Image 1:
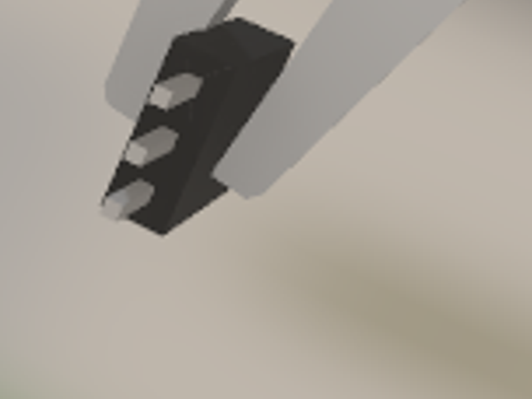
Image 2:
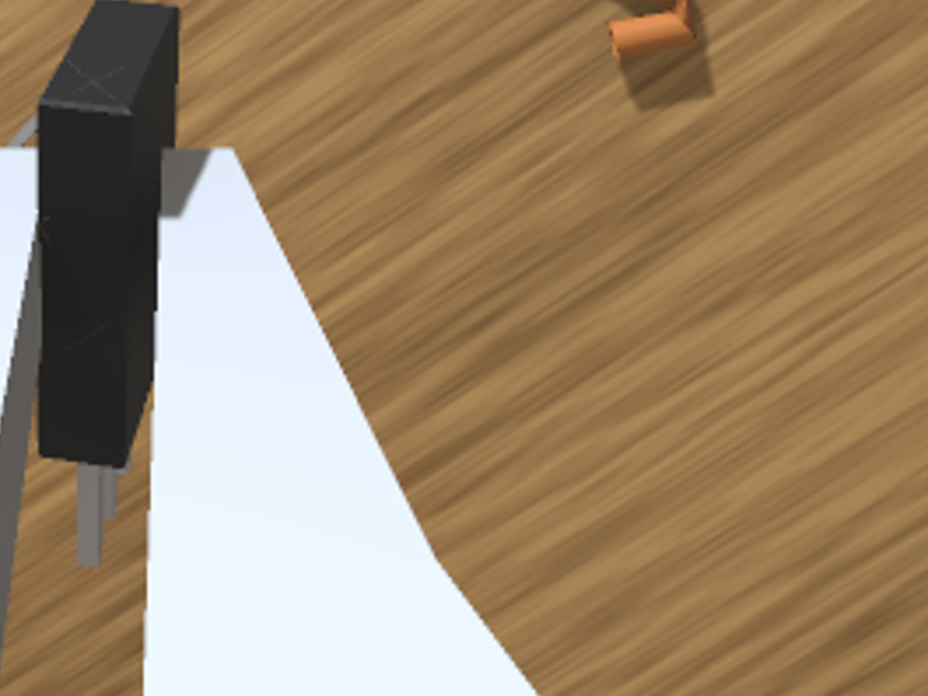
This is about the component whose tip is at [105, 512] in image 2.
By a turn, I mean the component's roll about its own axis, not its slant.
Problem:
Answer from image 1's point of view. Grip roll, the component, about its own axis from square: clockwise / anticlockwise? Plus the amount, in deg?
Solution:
10° anticlockwise
